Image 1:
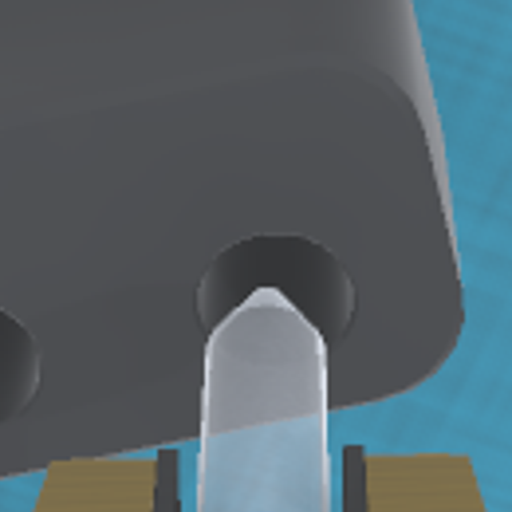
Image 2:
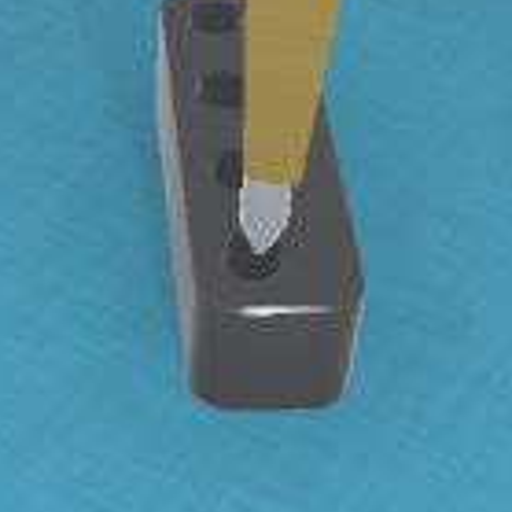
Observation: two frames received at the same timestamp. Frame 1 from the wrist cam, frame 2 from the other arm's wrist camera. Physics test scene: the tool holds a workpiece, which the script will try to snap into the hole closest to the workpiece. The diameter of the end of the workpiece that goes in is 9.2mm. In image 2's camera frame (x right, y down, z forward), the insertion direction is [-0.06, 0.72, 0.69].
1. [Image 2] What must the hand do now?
It's lined up and straight, so push it straight in.
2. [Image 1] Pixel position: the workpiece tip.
(266, 299)
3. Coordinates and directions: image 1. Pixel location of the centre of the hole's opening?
(275, 303)
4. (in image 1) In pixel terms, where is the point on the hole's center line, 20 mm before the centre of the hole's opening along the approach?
(274, 449)
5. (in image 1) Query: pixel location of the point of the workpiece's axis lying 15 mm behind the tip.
(264, 406)
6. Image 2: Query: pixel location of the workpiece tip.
(259, 250)
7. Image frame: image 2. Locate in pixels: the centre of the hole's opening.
(253, 255)
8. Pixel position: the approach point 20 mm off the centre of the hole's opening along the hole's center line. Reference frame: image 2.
(262, 178)
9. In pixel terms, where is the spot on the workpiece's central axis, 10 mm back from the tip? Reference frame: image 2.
(264, 212)
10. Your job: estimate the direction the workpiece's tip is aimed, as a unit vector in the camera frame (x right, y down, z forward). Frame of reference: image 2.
[-0.06, 0.73, 0.69]
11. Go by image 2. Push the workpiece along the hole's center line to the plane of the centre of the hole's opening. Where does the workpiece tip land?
(259, 254)
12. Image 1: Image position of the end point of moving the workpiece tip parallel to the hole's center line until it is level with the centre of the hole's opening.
(267, 292)
